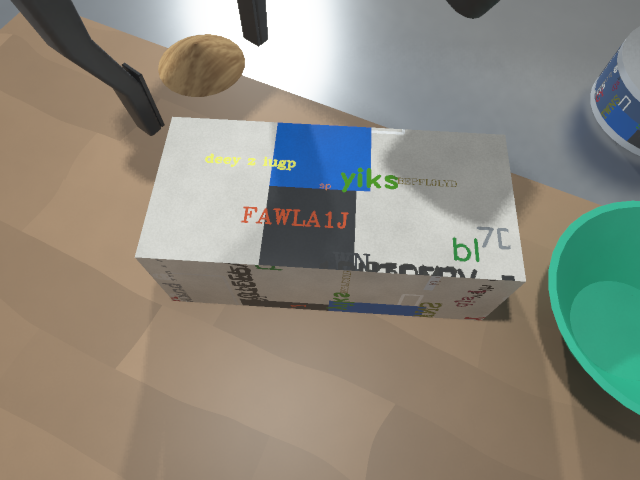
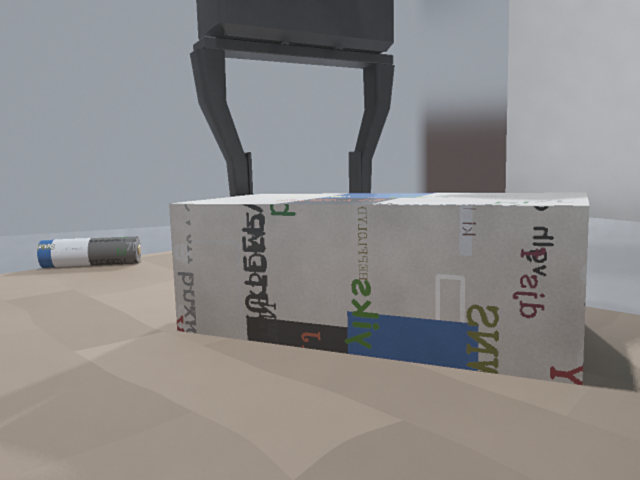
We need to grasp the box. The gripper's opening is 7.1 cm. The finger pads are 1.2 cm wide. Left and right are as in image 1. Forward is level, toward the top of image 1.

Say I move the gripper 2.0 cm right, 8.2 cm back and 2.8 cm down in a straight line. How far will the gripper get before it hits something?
About 2.8 cm
